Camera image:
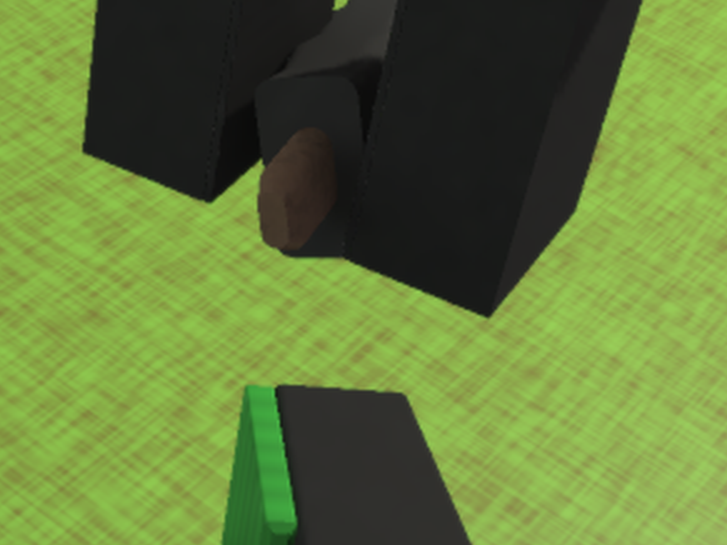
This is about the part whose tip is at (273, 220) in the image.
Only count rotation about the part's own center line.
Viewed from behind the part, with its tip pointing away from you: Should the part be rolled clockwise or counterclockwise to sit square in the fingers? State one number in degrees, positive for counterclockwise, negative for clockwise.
19.5

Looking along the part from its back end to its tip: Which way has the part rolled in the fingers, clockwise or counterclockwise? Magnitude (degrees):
19.5° clockwise

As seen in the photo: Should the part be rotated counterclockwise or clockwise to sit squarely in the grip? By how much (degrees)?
19.5° clockwise
